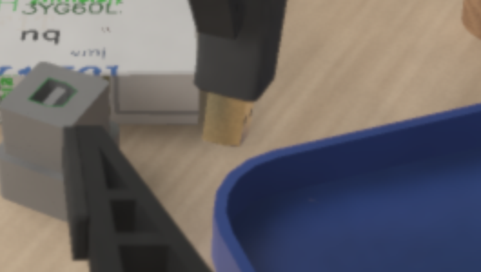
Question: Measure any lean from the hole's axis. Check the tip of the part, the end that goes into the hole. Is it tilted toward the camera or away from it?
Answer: Toward the camera
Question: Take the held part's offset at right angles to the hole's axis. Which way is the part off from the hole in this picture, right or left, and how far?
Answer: Right, 35.1 mm
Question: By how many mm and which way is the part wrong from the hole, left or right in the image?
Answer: 35.1 mm right
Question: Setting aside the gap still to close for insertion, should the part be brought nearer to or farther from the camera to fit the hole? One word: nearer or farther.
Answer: farther
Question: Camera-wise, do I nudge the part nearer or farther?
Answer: farther
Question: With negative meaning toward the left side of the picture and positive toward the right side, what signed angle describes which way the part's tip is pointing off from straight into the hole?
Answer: -6°
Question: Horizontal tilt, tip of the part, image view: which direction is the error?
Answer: Left
